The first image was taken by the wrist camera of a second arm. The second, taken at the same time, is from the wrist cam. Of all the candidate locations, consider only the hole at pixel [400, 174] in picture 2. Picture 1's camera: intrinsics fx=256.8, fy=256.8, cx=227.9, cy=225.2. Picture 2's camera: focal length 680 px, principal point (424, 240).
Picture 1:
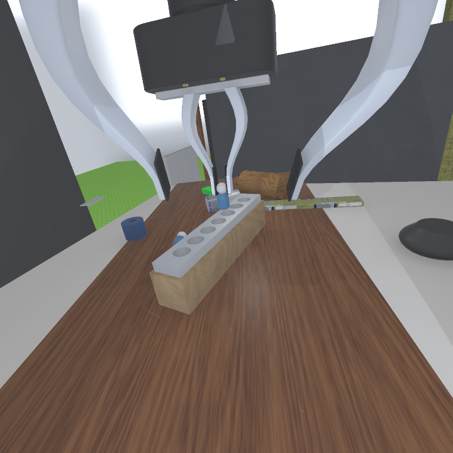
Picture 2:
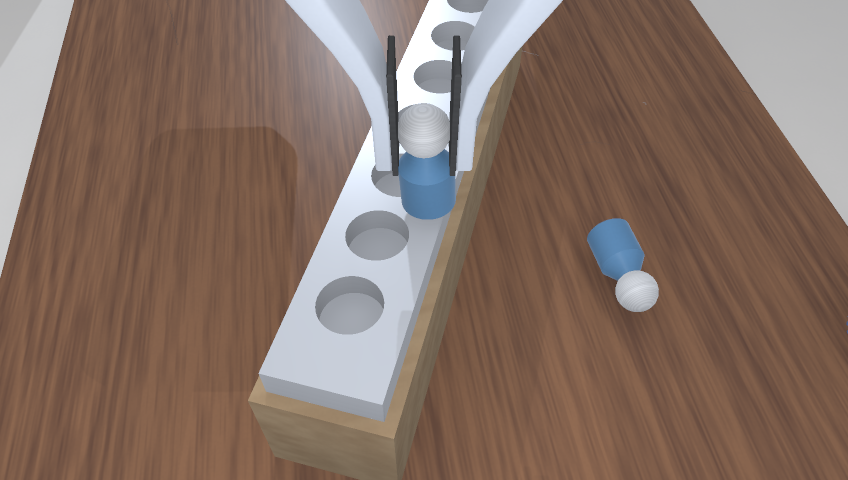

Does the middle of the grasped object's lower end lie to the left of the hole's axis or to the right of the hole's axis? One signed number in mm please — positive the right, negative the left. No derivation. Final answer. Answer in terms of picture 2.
7
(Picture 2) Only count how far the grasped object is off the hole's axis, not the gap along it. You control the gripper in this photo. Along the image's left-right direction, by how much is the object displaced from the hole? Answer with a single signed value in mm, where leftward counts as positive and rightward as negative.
-7 mm
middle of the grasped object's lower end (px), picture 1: (223, 207)
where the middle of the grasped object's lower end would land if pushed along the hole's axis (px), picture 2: (428, 207)
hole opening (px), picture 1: (228, 213)
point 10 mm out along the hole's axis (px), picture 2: (399, 146)
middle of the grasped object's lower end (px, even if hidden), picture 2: (428, 200)
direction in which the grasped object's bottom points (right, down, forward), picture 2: [0.05, 0.64, 0.77]
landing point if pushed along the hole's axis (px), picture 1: (224, 209)
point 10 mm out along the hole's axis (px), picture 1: (226, 204)
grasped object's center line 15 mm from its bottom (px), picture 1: (222, 194)
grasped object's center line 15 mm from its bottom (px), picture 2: (425, 154)
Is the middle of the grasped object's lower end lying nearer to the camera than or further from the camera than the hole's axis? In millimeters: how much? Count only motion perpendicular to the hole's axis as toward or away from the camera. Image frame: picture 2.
11 mm nearer
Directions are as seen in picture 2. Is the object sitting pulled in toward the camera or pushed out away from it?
Pulled in toward the camera, 11 mm.
